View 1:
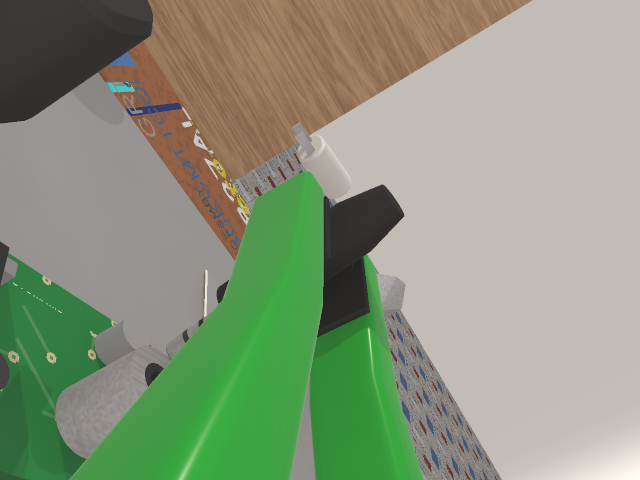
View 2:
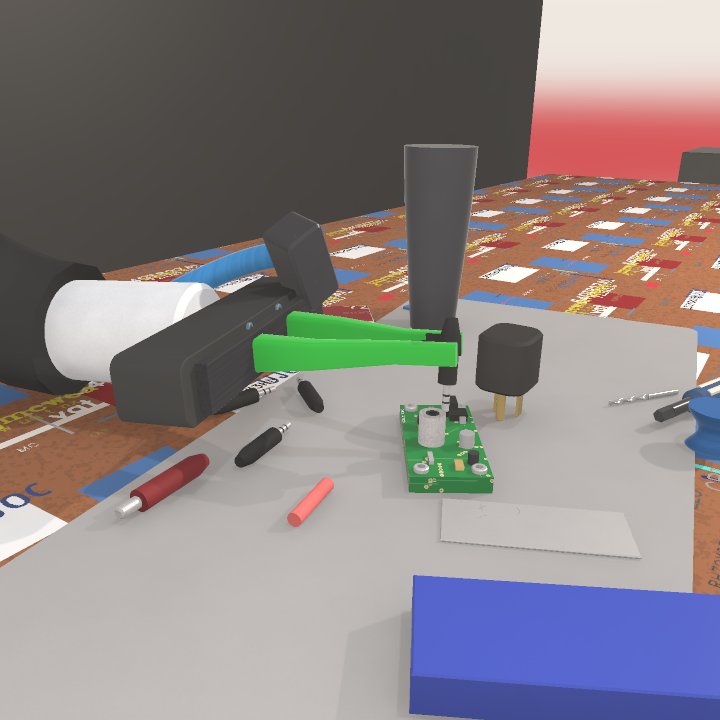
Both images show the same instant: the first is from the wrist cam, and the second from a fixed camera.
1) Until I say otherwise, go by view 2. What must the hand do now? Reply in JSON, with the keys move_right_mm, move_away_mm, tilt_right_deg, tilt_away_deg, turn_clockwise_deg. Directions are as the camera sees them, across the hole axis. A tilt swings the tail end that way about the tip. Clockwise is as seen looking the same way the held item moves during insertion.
{"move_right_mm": -5.7, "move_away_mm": 0.6, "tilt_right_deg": -1, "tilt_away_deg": -6, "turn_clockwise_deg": 0}
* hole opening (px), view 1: (159, 382)
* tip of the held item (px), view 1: (171, 352)
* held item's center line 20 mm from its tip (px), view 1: (264, 288)
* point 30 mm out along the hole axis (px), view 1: (320, 295)
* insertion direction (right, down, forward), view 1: [-0.85, 0.48, 0.21]
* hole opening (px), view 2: (432, 413)
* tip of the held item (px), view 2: (445, 411)
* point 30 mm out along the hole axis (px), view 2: (435, 353)
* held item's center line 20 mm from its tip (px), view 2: (447, 370)
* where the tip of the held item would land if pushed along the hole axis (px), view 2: (444, 414)
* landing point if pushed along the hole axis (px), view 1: (164, 356)
